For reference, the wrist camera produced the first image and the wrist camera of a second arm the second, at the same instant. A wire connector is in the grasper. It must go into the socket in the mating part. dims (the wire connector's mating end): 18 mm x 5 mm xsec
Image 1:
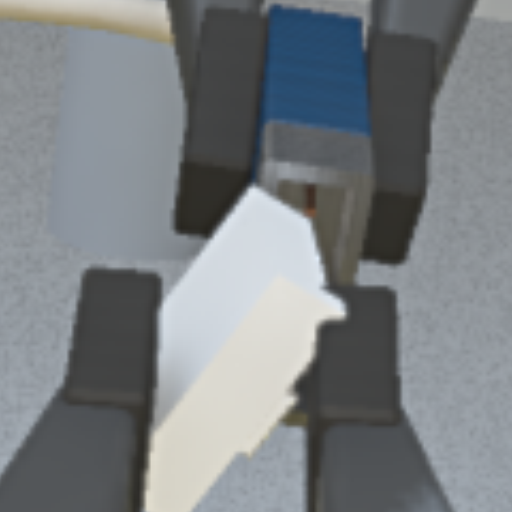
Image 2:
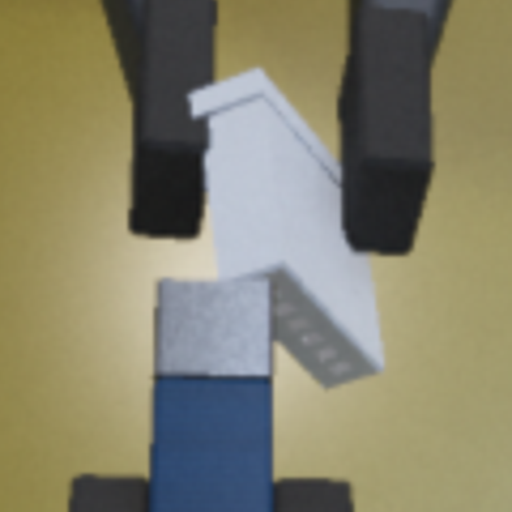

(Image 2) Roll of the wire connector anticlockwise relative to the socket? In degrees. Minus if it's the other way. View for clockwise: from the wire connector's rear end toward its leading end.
-27
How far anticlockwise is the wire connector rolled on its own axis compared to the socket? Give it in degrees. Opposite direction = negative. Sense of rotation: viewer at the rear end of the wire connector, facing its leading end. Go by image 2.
-27
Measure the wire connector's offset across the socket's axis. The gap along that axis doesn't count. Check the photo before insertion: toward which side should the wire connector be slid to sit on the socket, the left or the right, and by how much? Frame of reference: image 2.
The left, 6.5 mm
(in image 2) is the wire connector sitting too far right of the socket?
yes
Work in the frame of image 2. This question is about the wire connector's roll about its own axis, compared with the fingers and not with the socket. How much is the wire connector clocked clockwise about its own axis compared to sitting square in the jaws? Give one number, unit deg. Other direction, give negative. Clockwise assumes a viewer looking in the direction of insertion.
+32
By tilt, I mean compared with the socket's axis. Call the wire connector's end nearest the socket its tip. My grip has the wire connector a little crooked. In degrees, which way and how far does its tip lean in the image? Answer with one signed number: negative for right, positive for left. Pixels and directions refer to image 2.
-6°
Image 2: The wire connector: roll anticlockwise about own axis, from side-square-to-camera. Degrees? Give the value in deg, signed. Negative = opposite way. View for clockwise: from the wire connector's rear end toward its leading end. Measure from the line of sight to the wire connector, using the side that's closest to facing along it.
-21
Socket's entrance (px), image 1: (296,298)
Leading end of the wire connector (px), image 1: (208,295)
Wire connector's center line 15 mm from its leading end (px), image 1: (224,396)
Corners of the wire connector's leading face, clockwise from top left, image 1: (251,183), (308,218), (165,403), (109,371)
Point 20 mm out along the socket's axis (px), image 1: (296,430)
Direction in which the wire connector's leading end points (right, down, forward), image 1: [-0.06, -0.44, 0.90]
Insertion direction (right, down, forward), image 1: [0.04, -0.42, 0.91]
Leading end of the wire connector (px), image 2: (305,331)
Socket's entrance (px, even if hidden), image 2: (213,357)
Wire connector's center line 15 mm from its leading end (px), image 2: (283,158)
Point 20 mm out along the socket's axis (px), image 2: (217,126)
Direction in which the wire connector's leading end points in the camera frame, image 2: [0.08, 0.88, -0.46]
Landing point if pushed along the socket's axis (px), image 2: (305,357)
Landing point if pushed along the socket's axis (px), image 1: (208,283)
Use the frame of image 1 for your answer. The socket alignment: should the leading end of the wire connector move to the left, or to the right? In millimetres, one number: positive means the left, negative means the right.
-6.4
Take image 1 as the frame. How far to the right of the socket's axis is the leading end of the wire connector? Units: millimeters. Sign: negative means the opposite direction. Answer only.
-6.4
